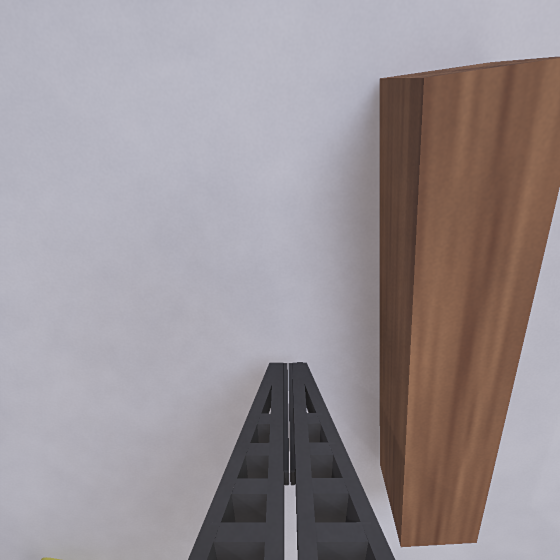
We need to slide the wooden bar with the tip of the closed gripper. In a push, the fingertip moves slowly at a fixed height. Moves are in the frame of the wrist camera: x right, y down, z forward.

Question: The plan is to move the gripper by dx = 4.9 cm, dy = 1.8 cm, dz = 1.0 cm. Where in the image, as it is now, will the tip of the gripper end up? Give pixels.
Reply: [434, 416]

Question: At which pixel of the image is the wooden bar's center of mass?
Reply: [436, 352]

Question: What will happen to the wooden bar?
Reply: It slides, and turns counterclockwise by about 20° (seen from above).

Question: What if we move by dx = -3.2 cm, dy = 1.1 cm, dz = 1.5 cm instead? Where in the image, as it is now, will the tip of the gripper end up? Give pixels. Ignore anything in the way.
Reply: [196, 390]

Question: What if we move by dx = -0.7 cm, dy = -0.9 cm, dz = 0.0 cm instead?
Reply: [264, 339]

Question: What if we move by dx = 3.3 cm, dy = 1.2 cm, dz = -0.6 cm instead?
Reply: [401, 414]

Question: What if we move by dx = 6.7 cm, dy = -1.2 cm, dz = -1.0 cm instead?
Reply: [526, 335]
